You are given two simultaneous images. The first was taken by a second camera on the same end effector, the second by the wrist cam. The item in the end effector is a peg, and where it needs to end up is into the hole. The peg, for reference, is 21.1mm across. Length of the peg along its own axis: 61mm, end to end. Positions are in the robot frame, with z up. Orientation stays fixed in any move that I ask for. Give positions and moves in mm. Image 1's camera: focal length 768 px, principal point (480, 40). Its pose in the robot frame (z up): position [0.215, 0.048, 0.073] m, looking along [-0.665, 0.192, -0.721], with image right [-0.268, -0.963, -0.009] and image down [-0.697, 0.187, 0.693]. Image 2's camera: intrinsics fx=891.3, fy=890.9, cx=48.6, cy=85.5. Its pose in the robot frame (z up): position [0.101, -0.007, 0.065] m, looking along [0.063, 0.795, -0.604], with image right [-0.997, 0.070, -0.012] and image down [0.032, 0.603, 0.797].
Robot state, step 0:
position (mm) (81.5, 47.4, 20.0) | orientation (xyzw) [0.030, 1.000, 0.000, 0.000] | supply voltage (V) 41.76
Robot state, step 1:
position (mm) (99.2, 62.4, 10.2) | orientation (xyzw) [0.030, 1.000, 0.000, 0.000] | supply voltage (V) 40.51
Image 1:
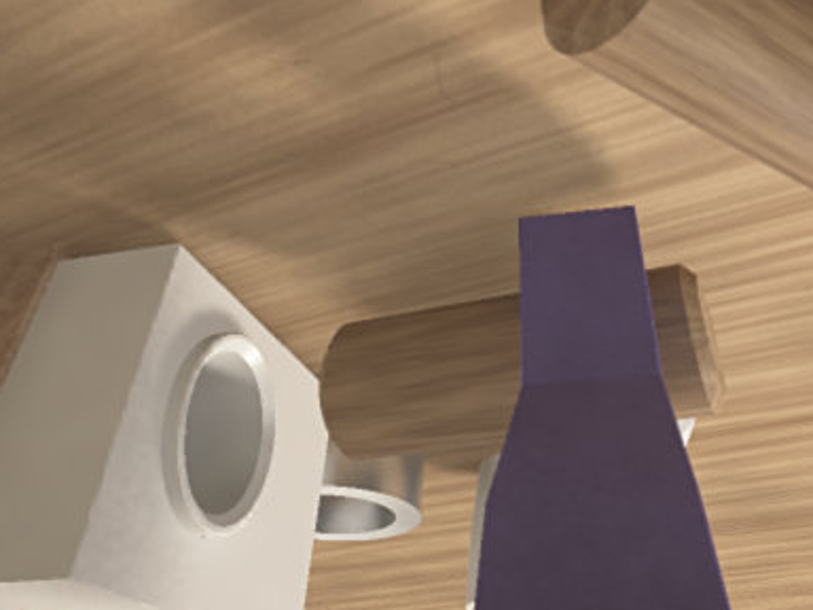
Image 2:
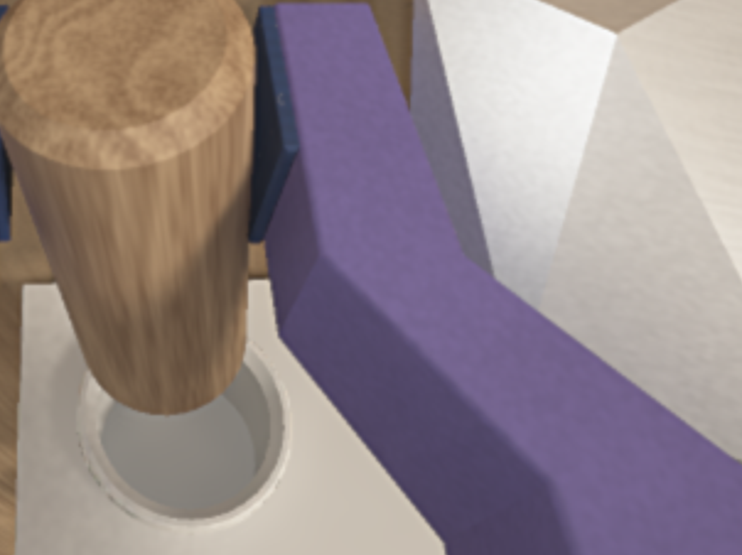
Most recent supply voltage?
40.51 V
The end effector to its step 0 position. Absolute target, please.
(81.5, 47.4, 20.0)
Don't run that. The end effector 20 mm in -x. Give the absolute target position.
(79.2, 62.4, 10.2)
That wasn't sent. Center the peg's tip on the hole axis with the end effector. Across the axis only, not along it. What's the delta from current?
(-3.4, 0.0, 2.9)
